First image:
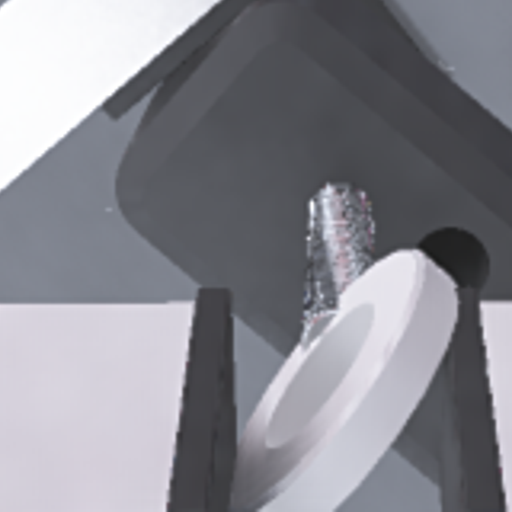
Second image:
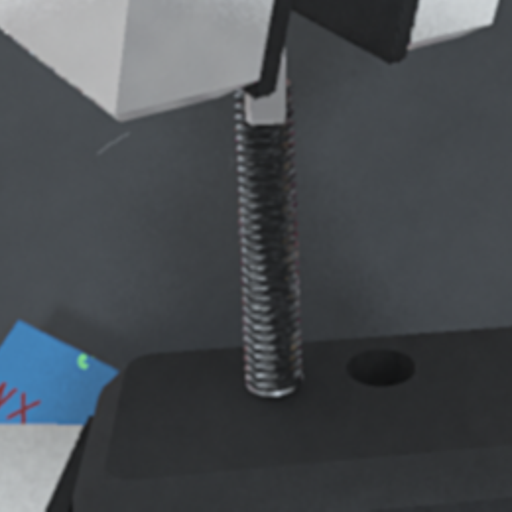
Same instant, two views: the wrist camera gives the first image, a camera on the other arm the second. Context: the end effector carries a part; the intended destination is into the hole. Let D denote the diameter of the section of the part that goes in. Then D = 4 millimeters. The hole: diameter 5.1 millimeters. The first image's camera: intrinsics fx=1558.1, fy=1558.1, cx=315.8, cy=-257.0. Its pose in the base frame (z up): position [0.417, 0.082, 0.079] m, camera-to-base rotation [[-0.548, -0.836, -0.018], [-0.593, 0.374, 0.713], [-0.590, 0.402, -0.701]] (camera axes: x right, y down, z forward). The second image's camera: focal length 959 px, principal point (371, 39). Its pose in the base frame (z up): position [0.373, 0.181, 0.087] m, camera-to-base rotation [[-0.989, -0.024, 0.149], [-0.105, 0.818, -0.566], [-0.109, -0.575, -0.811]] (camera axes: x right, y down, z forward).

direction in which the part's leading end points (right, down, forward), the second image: [0.01, 0.98, 0.19]
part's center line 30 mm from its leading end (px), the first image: (339, 425)
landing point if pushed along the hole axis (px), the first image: (340, 208)
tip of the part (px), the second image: (274, 383)

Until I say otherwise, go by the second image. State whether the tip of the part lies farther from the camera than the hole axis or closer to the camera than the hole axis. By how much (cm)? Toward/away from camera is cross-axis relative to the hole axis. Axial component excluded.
closer, 0.24 cm

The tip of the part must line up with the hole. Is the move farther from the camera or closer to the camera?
farther

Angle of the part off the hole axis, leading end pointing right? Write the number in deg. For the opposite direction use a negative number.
0
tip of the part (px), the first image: (340, 210)
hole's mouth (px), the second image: (381, 367)
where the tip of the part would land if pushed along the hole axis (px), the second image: (274, 389)
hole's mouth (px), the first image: (450, 266)
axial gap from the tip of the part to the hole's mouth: 0.05 cm
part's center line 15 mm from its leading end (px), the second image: (266, 178)
